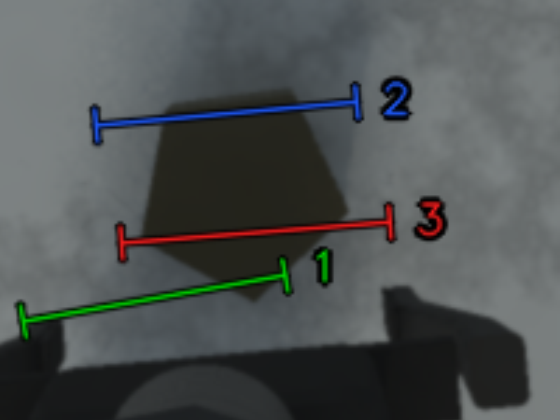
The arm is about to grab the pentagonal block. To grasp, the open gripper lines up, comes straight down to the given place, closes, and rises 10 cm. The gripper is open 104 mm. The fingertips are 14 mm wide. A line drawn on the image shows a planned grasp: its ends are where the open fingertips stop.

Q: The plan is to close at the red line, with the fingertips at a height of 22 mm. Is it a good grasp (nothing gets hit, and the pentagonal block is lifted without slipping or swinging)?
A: Yes.
